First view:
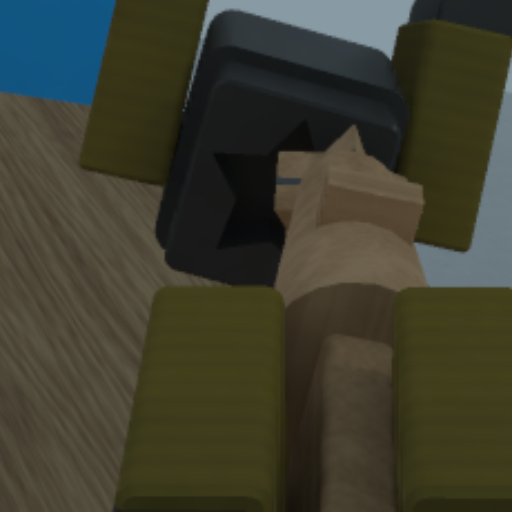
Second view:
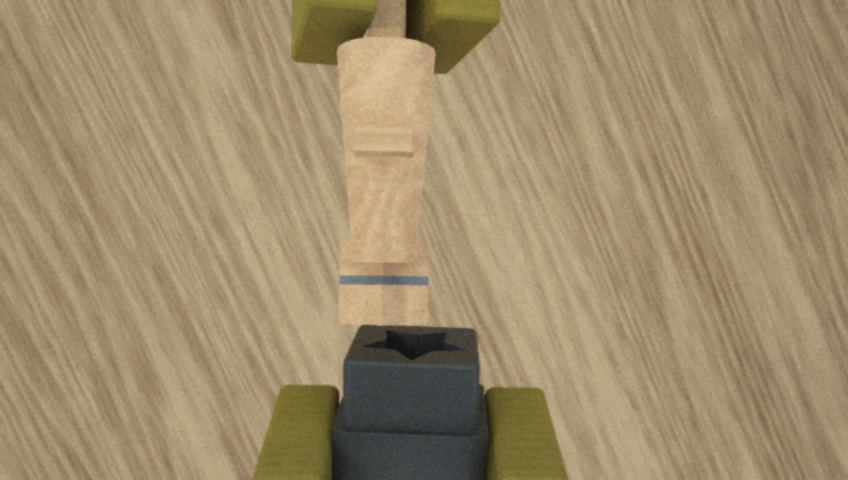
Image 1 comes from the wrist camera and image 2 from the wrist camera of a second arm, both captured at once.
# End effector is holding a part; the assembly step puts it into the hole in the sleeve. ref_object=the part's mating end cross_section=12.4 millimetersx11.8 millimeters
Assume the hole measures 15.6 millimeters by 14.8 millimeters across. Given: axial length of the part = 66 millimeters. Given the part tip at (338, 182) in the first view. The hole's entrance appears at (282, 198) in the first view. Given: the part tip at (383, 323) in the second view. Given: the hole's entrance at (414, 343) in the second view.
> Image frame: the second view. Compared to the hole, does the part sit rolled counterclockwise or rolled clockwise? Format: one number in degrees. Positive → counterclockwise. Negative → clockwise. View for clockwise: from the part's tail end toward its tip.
3.2
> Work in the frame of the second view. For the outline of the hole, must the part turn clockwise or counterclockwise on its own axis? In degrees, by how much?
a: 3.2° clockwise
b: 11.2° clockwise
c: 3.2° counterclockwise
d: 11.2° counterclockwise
a
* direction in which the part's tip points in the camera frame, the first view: [0.01, -0.36, 0.93]
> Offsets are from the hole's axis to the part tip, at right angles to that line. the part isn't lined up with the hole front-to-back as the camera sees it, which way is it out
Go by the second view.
forward, toward the camera
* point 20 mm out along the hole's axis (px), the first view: (284, 261)
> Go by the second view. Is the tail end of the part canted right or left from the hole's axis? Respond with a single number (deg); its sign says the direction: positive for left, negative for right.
0.5
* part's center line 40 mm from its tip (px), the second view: (387, 48)
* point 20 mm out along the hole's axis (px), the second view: (417, 209)
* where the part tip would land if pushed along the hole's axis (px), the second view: (383, 350)
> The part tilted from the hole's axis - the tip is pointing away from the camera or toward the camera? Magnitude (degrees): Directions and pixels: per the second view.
toward, 13.1°
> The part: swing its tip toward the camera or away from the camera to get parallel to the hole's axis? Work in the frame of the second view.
away
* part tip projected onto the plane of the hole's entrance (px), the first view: (337, 171)
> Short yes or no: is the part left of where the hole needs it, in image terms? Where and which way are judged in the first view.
No
